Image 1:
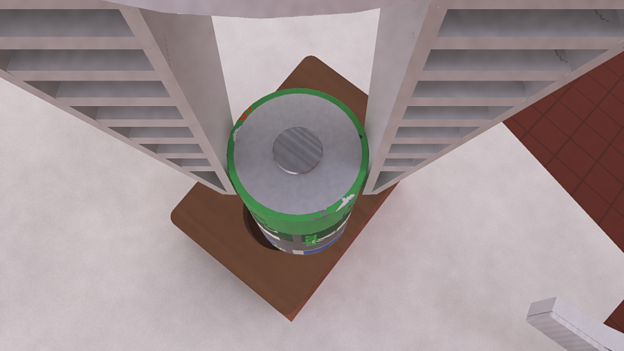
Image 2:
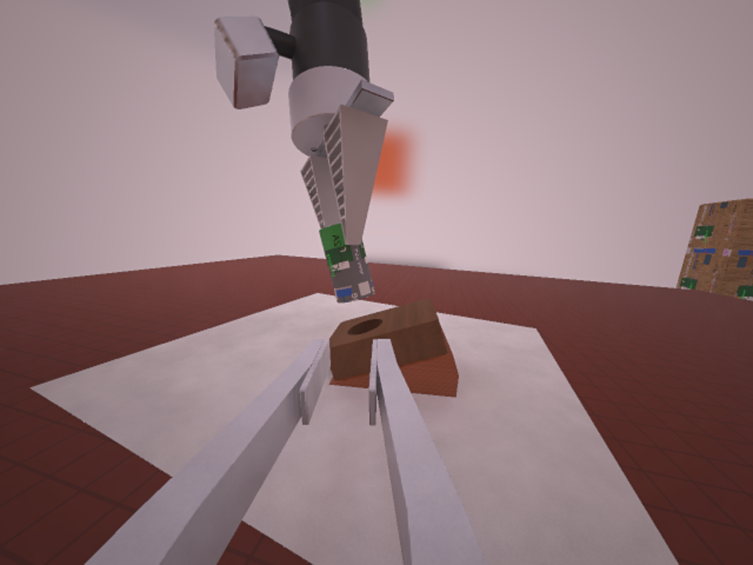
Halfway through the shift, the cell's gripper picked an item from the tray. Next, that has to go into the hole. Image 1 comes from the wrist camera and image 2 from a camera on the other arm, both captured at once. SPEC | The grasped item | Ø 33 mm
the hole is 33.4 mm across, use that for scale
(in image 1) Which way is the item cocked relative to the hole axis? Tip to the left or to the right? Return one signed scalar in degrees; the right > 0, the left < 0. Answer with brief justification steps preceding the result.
Tip at [302, 209]
50 mm back along its center line: [299, 166]
If it were straight, that would be at [300, 182]
The difference has a component of 1.7 px to the left
At about 3.96 px/mm, that's 1.7 / 3.96 = 0.4 mm
Its back end leans asin(0.4 / 50) = 0° that way
Answer: 0

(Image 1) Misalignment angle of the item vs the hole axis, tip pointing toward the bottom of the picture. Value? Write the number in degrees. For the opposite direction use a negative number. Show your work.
Tip at [302, 209]
50 mm back along its center line: [299, 166]
If it were straight, that would be at [300, 182]
The difference has a component of 16.6 px toward the top of the picture
At about 3.87 px/mm, that's 16.6 / 3.87 = 4.3 mm
Its back end leans asin(4.3 / 50) = 5° that way, so its tip points toward the bottom of the picture
Answer: 5

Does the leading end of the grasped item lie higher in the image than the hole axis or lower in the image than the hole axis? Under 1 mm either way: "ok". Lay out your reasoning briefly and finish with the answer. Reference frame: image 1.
Tip at [302, 209], hole at [282, 210]
Gap along the axis ≈ 29.3 mm
Pushed straight in, it lands at [303, 218]
Its miss has a component of 7.4 px toward the bottom of the picture
Scale that way ≈ 2.36 px/mm
Offset = 7.4 / 2.36 = 3.1 mm
Answer: Lower

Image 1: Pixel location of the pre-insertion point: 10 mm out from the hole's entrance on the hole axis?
[281, 207]

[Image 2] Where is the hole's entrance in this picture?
[364, 326]

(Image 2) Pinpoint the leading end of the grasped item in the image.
[356, 297]

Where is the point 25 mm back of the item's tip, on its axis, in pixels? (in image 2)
[349, 269]

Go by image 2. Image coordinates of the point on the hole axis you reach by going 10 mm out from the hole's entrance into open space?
[361, 316]

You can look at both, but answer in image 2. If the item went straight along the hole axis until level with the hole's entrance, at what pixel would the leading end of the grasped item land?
[366, 329]

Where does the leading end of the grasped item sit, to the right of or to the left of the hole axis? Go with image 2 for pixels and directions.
Right
